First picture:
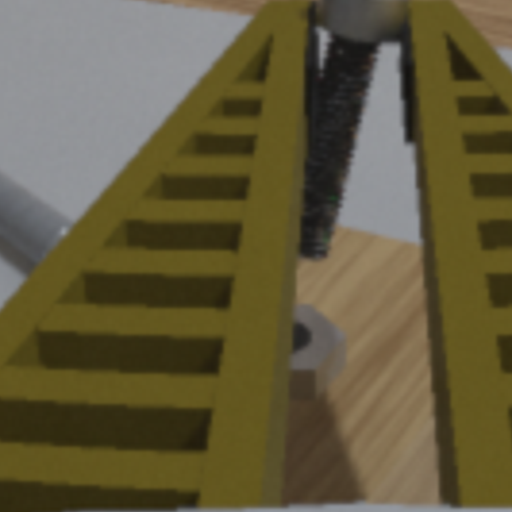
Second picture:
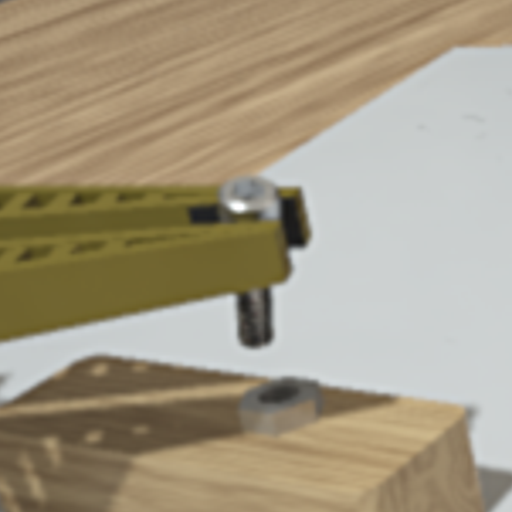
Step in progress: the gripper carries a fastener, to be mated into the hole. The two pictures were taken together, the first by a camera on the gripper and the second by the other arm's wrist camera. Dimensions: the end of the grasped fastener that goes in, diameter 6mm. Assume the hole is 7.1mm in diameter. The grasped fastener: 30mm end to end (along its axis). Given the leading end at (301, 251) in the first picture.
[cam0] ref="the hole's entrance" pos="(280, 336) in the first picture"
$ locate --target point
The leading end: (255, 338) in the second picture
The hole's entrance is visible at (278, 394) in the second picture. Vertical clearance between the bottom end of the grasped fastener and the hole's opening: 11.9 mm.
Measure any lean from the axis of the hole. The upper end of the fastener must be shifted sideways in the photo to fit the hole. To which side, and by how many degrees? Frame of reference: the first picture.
Left, 15°

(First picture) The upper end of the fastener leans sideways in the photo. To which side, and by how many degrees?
Right, 15°

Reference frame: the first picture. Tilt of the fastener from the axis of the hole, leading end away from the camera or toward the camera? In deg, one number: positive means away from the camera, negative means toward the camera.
-13

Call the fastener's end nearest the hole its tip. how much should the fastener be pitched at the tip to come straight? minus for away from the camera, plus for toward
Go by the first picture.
-13°

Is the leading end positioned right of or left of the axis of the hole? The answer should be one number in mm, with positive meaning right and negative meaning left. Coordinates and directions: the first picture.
2.6

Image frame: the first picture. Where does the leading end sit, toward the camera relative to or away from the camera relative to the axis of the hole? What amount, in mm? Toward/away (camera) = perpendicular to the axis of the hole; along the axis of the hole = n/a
0.8 mm toward

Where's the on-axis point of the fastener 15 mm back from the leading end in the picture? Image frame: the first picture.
(334, 120)

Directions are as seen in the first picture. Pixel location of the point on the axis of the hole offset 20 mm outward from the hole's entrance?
(274, 183)

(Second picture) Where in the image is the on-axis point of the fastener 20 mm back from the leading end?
(251, 242)

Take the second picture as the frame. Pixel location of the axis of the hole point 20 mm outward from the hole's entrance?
(252, 287)

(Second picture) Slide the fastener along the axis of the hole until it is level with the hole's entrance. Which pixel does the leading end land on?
(271, 401)

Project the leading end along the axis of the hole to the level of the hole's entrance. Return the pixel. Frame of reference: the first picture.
(304, 340)
